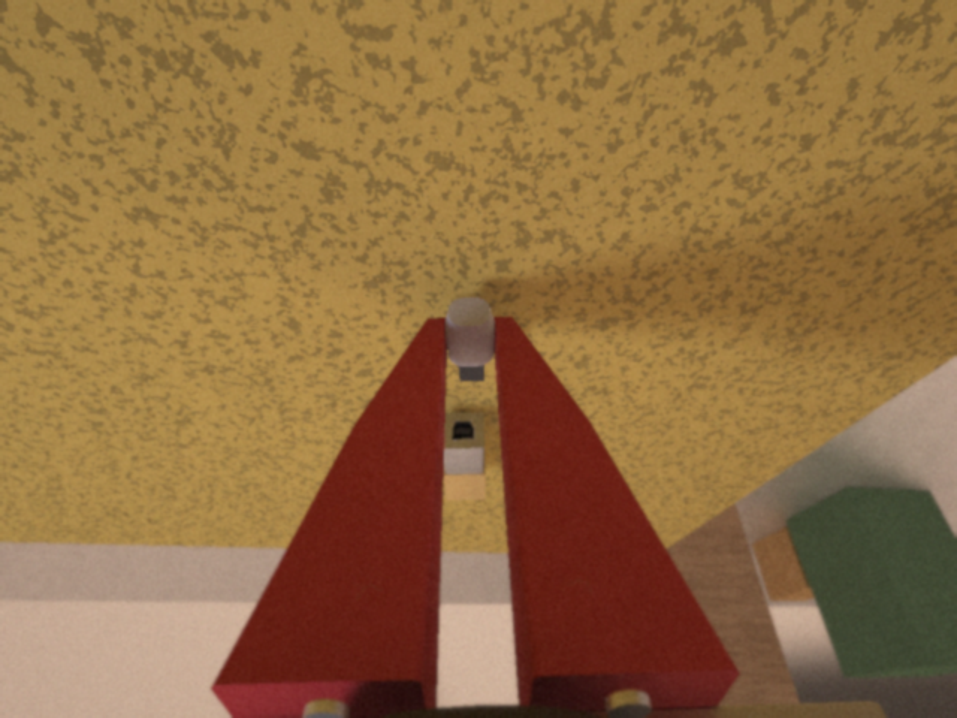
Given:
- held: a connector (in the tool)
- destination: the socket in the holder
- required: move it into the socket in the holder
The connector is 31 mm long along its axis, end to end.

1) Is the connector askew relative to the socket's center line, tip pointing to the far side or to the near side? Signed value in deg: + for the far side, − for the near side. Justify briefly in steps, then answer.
Tip at (472, 372)
30 mm back along its center line: (469, 313)
If it were straight, that would be at (470, 311)
The difference has a component of 1.4 px to the near side
At about 2.71 px/mm, that's 1.4 / 2.71 = 0.5 mm
Its tail end leans asin(0.5 / 30) = 1° that way, so its tip points to the far side
=> 1
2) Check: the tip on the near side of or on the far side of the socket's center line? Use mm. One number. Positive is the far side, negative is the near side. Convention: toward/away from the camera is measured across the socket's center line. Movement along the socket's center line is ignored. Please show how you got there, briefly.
Tip at (472, 372), socket at (463, 430)
Gap along the axis ≈ 43.9 mm
Pushed straight in, it lands at (473, 435)
Its miss has a component of 5.9 px to the near side
Scale that way ≈ 2.26 px/mm
Offset = 5.9 / 2.26 = 2.6 mm
=> -2.6
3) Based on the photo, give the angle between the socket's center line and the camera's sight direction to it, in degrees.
28
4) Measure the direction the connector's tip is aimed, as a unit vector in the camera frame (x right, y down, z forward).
[0.02, 0.57, 0.82]
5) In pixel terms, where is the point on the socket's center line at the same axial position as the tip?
(459, 366)
